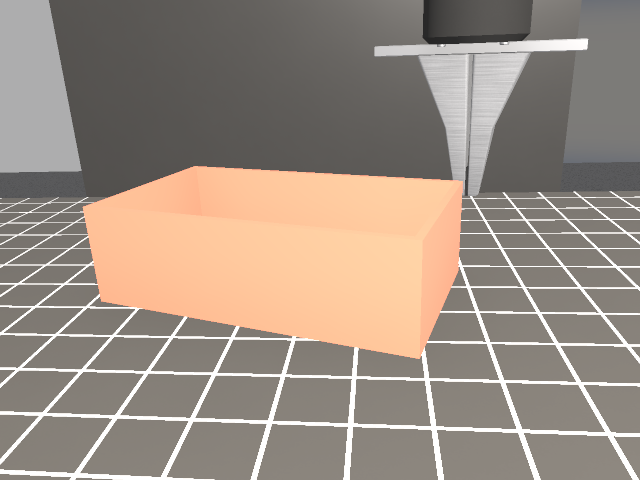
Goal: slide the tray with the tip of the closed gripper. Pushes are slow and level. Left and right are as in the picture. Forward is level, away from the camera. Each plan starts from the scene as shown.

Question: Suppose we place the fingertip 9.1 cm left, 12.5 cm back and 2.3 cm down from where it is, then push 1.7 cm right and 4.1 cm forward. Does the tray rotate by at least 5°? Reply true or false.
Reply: true

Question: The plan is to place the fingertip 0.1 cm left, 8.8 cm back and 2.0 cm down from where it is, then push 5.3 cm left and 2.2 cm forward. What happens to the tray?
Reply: It slides along with almost no turn.

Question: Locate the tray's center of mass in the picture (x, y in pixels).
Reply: [283, 253]

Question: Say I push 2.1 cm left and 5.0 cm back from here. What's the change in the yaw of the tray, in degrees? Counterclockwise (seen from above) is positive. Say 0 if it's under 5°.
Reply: -11

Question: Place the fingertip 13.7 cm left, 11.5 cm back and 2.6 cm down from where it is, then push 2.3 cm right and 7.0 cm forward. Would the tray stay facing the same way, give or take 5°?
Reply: Yes

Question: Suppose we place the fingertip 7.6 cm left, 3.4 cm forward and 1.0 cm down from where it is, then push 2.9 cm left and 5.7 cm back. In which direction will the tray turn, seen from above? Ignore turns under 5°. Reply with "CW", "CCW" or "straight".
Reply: straight

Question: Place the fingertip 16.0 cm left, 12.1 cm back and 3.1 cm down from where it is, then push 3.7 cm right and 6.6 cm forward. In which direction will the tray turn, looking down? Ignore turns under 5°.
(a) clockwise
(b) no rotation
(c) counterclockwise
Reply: b

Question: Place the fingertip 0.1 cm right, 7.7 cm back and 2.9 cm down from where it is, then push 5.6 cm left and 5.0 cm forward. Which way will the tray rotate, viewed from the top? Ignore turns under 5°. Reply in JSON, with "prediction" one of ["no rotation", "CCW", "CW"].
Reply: {"prediction": "CCW"}

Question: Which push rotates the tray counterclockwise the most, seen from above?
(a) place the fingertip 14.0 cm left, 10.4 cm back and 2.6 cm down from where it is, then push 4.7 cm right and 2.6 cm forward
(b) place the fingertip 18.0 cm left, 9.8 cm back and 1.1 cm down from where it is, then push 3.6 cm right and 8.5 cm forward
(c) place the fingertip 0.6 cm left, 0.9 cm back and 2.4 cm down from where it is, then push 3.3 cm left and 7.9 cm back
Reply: (a)

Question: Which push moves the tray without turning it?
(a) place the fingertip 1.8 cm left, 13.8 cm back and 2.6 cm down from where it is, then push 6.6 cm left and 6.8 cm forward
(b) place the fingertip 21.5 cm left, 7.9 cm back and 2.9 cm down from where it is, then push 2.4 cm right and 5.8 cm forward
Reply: (a)
